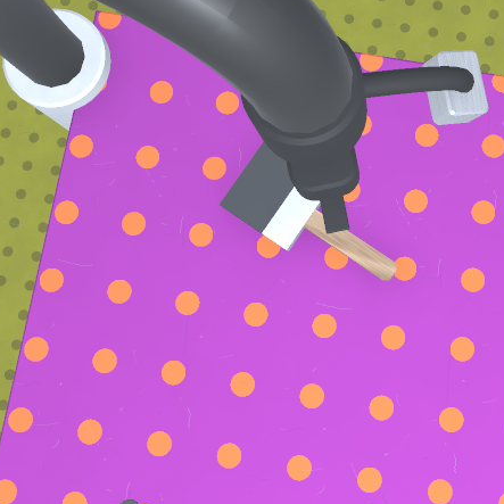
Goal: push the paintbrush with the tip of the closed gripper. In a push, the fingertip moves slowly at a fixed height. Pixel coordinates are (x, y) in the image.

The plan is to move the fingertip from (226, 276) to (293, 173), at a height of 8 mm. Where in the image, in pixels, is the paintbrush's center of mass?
(299, 211)

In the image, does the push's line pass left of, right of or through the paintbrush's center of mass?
Left of it

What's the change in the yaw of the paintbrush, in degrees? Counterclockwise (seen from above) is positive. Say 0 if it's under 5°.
-37
